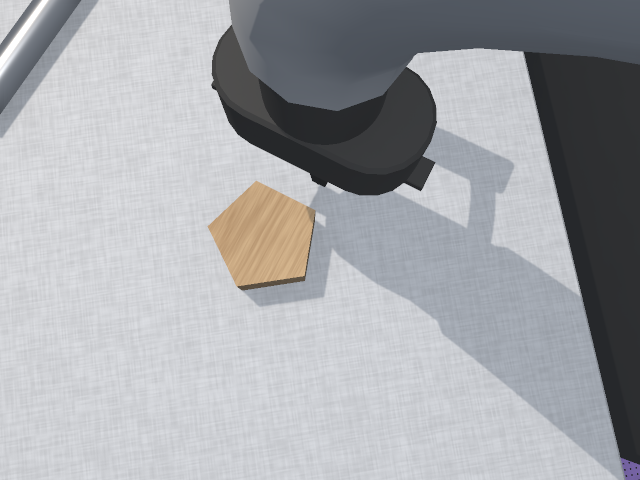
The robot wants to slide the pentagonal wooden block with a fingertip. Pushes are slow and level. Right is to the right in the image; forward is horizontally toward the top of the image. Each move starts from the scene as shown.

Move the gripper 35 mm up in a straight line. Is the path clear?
Yes

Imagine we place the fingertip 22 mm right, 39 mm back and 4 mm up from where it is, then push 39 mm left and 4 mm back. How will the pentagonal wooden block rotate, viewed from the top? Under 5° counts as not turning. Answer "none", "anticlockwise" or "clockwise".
none

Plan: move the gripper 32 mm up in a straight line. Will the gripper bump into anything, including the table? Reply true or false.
false
